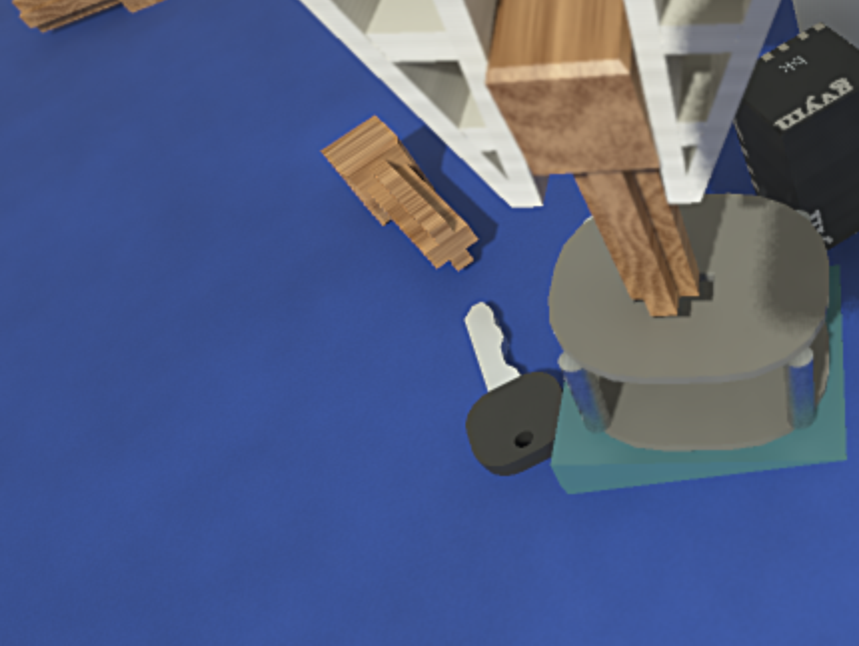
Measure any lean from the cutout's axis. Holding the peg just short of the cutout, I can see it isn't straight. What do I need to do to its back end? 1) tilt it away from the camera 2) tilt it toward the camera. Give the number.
1
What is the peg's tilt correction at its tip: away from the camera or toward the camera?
The tip needs 10.4° toward the camera.
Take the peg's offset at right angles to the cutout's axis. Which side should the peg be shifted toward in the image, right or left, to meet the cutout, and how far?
Right, 1 mm
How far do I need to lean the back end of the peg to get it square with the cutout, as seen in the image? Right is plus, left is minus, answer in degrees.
5.2°
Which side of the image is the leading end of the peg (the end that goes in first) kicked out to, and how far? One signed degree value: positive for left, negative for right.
-5.2°
